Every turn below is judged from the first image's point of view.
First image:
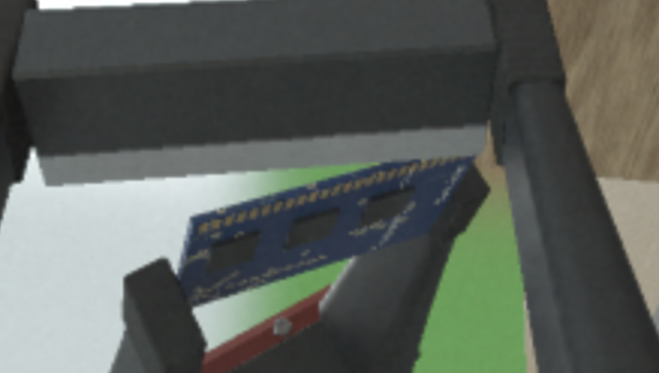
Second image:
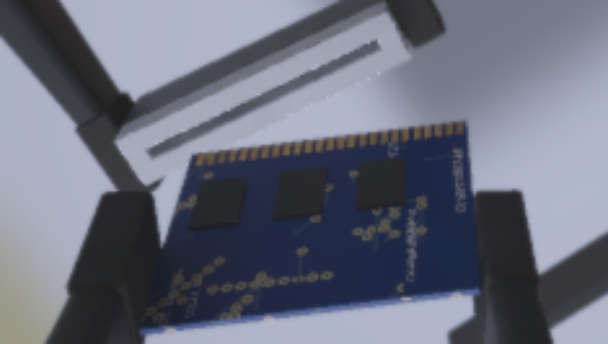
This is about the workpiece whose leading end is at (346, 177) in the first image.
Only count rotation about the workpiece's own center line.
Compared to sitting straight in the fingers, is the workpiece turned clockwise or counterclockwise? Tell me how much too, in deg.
clockwise, 10°
